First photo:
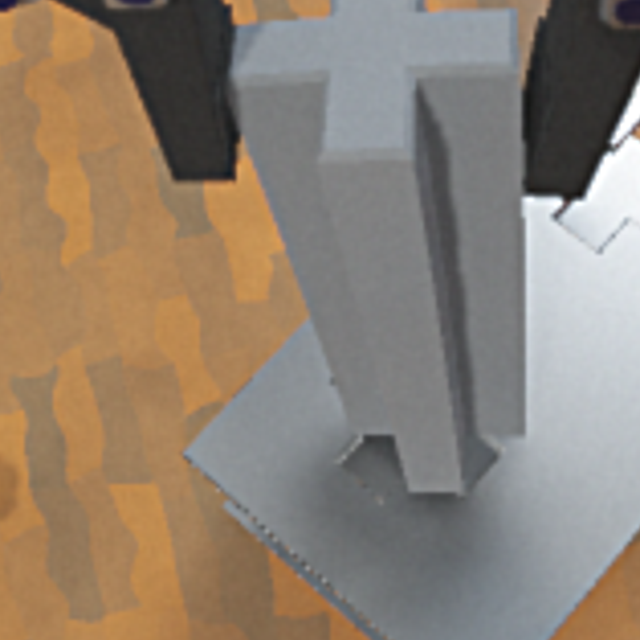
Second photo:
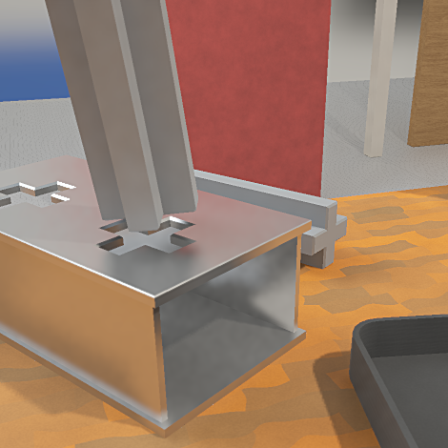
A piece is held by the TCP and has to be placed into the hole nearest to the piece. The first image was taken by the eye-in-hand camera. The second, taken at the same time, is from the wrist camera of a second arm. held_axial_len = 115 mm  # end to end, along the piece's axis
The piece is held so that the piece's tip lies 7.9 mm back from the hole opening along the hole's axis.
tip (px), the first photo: [440, 413]
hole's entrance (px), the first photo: [416, 415]
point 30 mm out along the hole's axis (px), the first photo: [415, 370]
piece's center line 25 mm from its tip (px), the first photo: [431, 361]
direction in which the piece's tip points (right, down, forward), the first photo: [0.24, 0.35, 0.91]
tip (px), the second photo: [151, 211]
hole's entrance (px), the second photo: [146, 234]
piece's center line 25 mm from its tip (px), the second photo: [138, 151]
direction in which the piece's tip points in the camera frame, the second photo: [0.12, 0.84, 0.53]
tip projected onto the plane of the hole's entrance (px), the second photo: [152, 229]
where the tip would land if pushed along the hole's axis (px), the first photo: [439, 424]
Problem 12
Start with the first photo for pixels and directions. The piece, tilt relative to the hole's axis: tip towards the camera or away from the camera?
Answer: towards
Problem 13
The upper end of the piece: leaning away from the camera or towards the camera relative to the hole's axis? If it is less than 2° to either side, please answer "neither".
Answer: away
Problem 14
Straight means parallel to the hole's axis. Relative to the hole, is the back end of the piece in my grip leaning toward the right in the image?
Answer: No
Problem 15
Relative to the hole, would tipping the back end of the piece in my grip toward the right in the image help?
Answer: Yes
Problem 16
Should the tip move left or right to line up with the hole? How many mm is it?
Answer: 5.3 mm left
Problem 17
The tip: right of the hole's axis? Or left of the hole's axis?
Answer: right
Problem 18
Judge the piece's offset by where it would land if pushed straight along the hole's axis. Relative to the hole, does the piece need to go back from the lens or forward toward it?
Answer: Back from the lens, 1.9 mm.
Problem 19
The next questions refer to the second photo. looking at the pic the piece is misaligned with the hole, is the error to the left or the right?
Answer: to the right
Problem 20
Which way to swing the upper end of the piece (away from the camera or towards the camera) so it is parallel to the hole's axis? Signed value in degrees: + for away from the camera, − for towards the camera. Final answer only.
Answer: 4
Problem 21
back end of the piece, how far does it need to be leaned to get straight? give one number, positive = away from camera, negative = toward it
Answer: +4°
